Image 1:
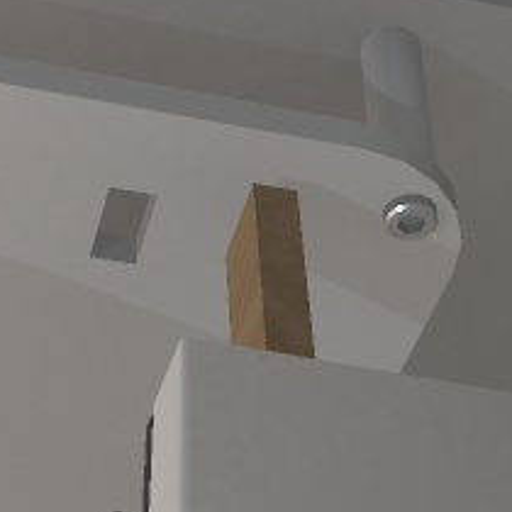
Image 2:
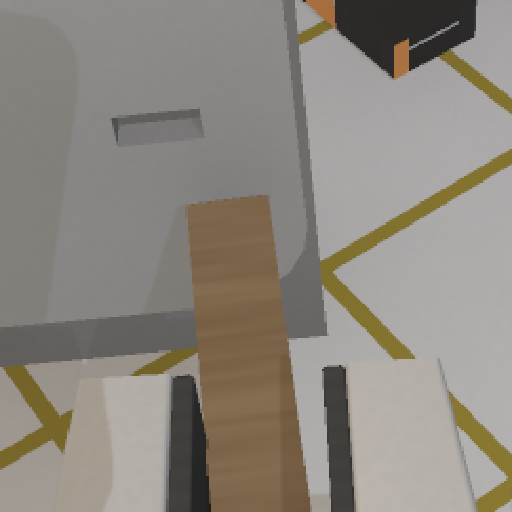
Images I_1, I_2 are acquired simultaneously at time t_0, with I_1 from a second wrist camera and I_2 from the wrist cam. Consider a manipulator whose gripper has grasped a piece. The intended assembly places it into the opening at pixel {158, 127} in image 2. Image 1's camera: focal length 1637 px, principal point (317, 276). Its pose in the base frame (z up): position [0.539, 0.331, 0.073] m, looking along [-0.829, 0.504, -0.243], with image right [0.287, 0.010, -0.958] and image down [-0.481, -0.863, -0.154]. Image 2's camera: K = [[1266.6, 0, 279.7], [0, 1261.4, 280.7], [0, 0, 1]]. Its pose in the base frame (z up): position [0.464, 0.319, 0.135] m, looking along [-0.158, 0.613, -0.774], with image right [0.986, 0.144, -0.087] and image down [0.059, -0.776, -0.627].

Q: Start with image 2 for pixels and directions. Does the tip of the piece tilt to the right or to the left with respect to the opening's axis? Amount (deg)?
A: 3° left
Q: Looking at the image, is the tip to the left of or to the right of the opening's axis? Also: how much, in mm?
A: 6.2 mm right
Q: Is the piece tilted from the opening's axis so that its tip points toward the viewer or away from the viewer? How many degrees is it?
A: 1° toward
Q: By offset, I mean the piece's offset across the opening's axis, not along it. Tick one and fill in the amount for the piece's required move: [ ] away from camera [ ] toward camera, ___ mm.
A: Toward camera, 8.5 mm
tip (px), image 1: (260, 221)
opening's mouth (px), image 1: (123, 226)
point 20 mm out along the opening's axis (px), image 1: (113, 445)
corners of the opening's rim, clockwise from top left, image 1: (109, 187), (157, 195), (135, 264), (89, 256)
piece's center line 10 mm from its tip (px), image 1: (269, 322)
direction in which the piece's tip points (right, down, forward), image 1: [-0.08, -0.72, 0.69]
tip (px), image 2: (228, 209)
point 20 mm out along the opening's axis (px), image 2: (157, 306)
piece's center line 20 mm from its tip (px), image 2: (248, 389)
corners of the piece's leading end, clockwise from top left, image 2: (185, 202), (267, 192), (270, 216), (190, 226)
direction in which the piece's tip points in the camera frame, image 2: [-0.11, -0.78, 0.62]
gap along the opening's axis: 2.0 mm
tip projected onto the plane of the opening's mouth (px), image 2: (227, 193)
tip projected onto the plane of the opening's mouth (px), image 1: (259, 201)
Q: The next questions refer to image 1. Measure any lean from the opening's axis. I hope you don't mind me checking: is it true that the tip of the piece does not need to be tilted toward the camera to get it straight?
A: No
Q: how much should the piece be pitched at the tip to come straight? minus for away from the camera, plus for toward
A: +2°
